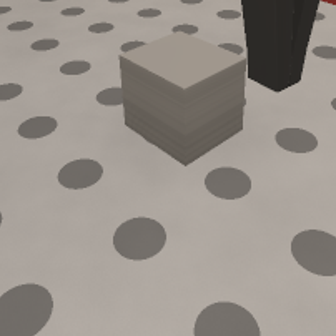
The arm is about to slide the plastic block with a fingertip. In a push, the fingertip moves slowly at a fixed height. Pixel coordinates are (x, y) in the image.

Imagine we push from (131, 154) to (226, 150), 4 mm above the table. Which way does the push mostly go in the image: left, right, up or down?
right

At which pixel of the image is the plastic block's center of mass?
(182, 93)

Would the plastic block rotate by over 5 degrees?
Yes.
